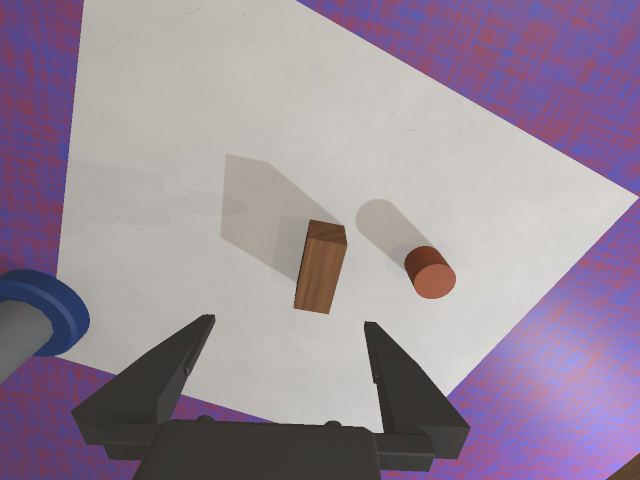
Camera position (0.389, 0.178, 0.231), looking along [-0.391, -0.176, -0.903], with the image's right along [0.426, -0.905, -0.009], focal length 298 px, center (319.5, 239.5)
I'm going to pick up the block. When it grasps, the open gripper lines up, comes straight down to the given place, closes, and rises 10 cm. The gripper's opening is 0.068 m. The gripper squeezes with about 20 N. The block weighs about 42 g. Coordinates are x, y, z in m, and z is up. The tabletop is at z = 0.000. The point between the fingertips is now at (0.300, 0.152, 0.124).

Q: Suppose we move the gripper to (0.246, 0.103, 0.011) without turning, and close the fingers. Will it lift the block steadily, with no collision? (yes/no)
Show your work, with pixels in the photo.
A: Open fingertips: (291, 295) and (366, 298)
Their height above the table: 0.011 m
Way in: clear.
The fingers overlap it by 0.026 m from their tips.
They only catch its edge, so the first finger pushes it aside.
Answer: no
